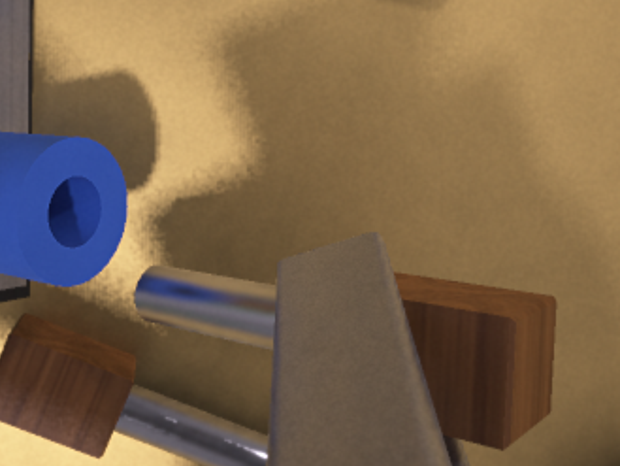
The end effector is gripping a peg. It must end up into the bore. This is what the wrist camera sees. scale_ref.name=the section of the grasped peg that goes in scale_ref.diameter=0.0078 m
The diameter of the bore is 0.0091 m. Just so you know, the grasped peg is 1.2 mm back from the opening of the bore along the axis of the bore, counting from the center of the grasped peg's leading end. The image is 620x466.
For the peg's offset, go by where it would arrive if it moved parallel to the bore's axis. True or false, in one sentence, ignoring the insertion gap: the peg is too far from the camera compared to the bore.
True, it is too far from the camera.
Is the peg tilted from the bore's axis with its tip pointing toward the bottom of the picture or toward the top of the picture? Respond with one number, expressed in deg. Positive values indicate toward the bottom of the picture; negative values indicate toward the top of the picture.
0
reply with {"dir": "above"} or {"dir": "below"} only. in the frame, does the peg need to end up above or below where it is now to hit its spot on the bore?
{"dir": "above"}
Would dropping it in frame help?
No
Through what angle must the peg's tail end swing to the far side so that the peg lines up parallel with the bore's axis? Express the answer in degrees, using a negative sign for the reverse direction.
0
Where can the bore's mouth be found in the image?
(75, 212)
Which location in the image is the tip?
(148, 292)
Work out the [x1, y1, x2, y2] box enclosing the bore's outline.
[48, 176, 101, 247]
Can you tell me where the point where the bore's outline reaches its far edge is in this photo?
(100, 217)
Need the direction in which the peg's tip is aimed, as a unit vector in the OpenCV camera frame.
[-0.79, -0.07, 0.61]
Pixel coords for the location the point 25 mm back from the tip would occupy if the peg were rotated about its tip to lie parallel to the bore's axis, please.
(302, 324)
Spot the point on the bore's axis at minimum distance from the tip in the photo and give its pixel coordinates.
(82, 212)
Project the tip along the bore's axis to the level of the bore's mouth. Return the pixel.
(142, 290)
